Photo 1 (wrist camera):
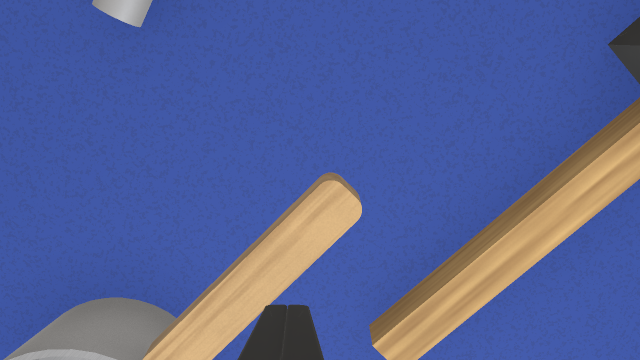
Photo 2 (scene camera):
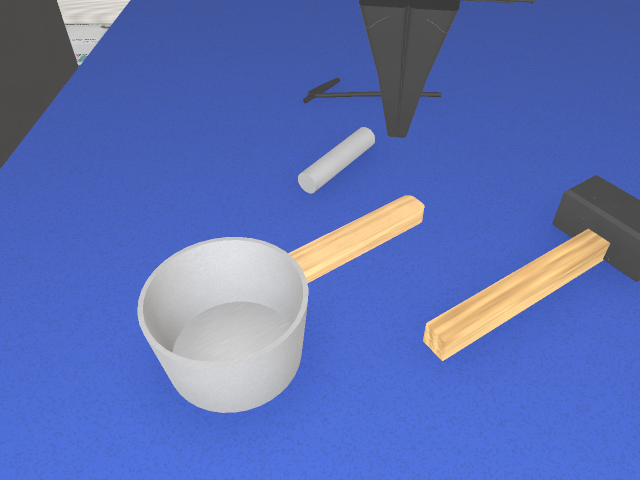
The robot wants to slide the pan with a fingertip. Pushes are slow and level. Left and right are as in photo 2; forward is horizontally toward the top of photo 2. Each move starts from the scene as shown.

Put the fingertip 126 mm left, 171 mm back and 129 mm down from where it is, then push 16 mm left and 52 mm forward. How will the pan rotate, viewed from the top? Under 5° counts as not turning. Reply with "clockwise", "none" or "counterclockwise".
clockwise

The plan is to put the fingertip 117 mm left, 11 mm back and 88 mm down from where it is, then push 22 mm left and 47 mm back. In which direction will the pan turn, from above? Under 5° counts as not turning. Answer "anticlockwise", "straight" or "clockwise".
anticlockwise

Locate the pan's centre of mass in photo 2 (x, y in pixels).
(241, 324)
